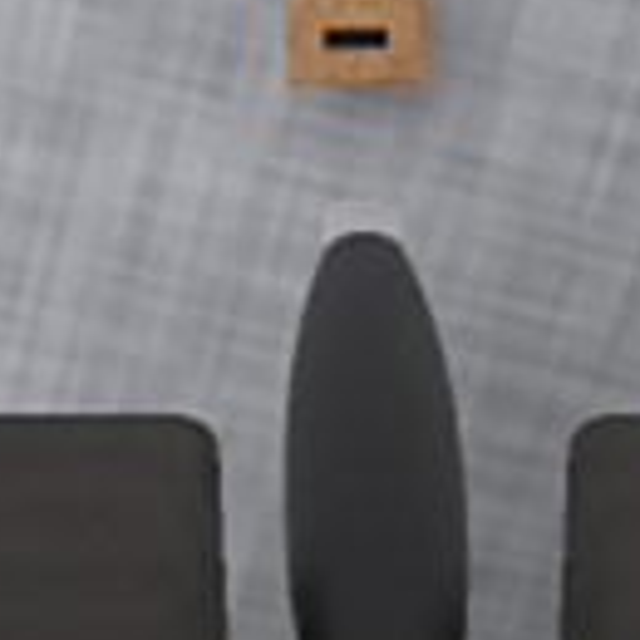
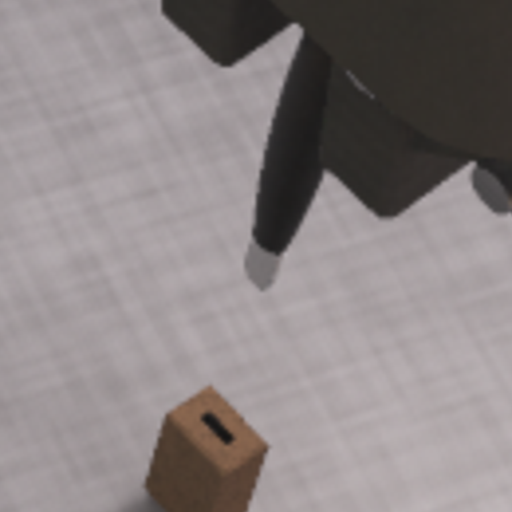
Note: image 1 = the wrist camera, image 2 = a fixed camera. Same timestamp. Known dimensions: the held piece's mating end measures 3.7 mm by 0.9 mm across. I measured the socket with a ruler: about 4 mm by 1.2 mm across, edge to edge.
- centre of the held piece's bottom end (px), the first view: x=361, y=203
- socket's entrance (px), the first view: x=355, y=38
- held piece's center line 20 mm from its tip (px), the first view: x=369, y=370
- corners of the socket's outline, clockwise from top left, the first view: x=323, y=30, x=387, y=29, x=387, y=47, x=324, y=48
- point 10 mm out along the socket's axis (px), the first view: x=357, y=82
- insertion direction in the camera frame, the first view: [-0.03, -0.34, 0.94]
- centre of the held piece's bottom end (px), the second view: x=255, y=283
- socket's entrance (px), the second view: x=217, y=428
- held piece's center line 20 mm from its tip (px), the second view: x=294, y=161
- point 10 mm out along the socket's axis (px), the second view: x=234, y=375
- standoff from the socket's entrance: 27.3 mm
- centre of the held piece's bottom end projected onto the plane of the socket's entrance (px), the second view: x=208, y=434
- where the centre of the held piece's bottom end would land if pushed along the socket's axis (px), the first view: x=355, y=58
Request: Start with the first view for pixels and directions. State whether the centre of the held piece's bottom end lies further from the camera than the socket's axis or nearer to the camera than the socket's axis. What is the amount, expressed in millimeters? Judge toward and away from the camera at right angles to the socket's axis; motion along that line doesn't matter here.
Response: 1.3 mm further
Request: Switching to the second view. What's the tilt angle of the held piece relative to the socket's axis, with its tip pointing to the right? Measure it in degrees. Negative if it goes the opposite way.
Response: 0
